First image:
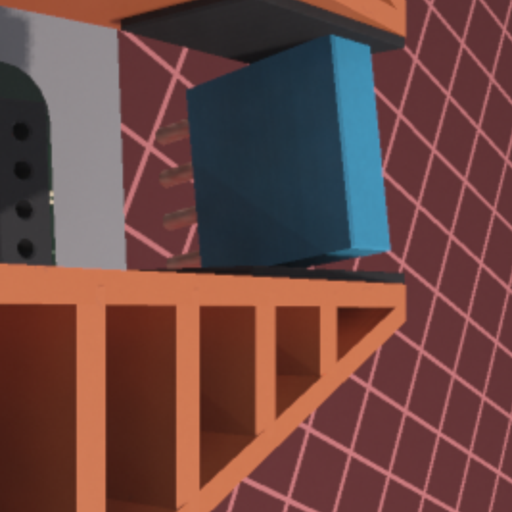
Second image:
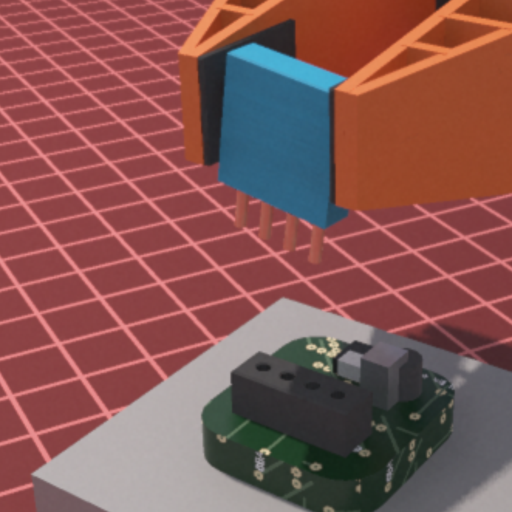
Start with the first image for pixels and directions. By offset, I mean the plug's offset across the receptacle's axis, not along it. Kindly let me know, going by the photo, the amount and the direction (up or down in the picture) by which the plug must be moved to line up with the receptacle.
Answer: Up, 3 mm
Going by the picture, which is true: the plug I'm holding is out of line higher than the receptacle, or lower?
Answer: lower
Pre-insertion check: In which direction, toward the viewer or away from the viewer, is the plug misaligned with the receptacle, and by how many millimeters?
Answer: Away from the viewer, 1 mm
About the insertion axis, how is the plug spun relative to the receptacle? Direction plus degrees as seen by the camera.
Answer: CW 2.8°
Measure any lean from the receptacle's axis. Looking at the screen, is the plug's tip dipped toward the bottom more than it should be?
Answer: Yes
